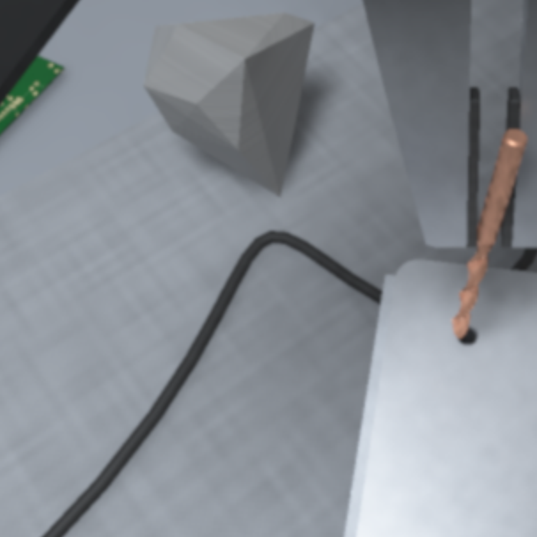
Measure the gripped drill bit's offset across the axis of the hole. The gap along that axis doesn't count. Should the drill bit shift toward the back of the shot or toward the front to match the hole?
Toward the back

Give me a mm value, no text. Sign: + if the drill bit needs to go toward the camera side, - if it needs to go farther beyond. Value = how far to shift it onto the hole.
-2

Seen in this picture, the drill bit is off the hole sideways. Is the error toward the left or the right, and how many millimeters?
Toward the left, 2 mm

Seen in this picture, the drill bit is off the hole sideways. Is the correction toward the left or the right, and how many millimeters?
Toward the right, 2 mm

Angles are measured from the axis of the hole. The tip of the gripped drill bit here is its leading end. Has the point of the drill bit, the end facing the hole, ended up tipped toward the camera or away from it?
Toward the camera

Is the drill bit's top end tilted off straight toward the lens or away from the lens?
Away from the lens, 9 degrees.

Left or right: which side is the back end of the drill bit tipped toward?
Right
